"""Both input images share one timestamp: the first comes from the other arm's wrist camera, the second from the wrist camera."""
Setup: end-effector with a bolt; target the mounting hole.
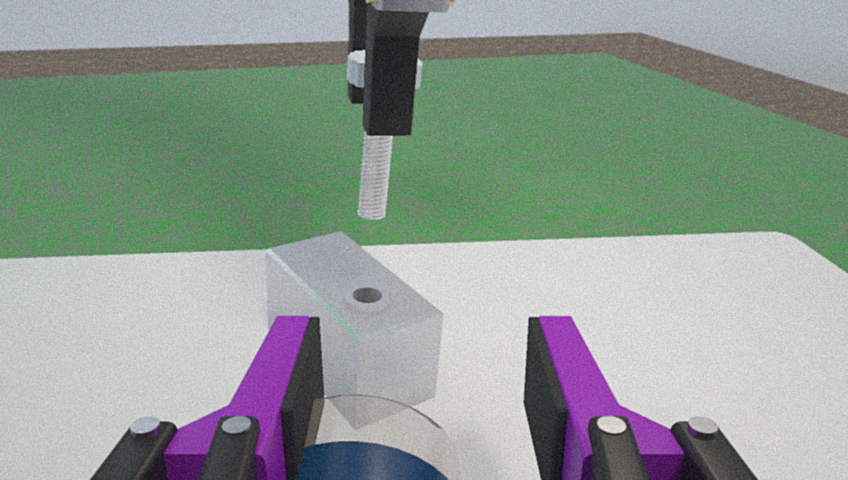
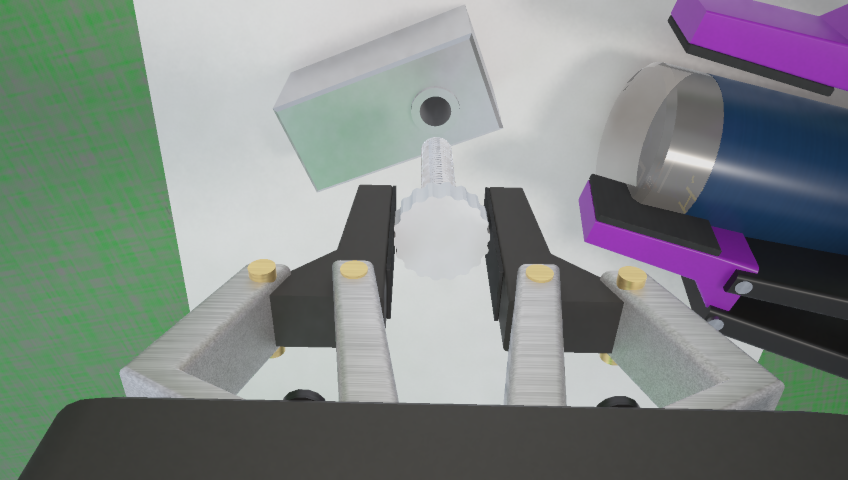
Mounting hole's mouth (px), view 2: [435, 111]
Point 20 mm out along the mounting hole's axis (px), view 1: [369, 236]
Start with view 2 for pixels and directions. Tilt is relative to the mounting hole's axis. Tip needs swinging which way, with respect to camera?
Toward the camera.
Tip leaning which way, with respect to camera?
Away from the camera.
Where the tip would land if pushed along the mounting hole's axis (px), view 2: [434, 110]
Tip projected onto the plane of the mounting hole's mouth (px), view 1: [368, 294]
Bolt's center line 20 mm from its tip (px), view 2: [438, 185]
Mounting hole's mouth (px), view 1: [367, 295]
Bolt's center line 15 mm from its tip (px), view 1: [375, 165]
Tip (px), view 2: [436, 150]
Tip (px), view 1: [371, 214]
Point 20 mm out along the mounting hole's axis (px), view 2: [436, 140]
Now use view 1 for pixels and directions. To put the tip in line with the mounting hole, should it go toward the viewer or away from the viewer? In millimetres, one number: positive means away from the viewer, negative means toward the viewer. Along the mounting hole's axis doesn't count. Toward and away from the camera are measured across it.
-0.3
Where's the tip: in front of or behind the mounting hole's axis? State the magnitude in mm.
0.3 mm behind
